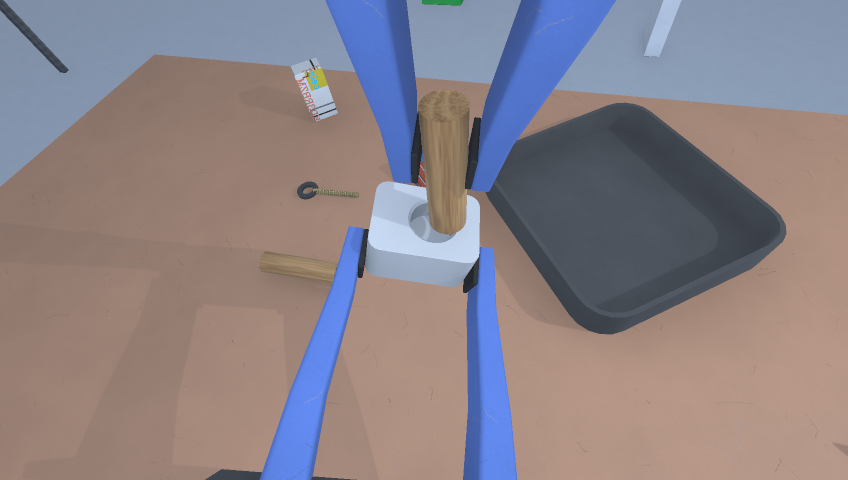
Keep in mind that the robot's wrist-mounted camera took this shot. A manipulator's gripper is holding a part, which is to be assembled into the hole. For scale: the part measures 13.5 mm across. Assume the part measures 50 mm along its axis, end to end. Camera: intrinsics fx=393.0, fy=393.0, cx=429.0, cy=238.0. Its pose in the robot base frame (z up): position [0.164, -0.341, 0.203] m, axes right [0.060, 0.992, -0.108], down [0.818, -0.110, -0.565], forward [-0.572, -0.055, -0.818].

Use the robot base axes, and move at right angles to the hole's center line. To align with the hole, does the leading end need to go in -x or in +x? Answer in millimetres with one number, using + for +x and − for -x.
-0.6
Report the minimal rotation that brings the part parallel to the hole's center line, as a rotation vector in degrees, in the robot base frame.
[-14, 5, 0]
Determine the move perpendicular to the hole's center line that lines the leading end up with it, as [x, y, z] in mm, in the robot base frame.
[-0.6, -4.5, 1.4]
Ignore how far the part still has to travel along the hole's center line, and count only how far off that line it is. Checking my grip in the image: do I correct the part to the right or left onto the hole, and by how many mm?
Left, 4.6 mm
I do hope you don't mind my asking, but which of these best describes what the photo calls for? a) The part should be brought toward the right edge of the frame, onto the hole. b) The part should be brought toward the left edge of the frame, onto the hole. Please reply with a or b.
b
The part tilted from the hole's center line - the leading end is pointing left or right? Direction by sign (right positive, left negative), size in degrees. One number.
15
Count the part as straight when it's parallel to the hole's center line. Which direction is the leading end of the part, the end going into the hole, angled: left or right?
right
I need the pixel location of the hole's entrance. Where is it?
(433, 220)
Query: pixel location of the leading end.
(447, 219)
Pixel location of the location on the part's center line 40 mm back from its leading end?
(444, 134)
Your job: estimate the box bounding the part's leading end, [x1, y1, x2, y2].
[429, 204, 466, 234]
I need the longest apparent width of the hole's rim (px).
46 px
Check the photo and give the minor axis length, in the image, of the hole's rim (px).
38 px
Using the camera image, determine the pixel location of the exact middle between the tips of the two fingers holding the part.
(443, 165)
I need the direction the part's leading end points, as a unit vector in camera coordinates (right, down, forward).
[0.06, 0.56, 0.83]
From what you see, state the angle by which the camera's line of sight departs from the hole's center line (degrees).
34 deg
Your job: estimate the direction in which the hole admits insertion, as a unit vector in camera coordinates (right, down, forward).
[-0.19, 0.48, 0.86]
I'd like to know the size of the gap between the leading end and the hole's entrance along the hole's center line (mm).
2.3 mm
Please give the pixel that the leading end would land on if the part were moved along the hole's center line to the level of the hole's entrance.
(446, 222)
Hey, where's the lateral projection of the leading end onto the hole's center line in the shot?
(435, 216)
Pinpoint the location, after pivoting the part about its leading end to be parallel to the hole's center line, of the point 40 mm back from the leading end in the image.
(480, 143)
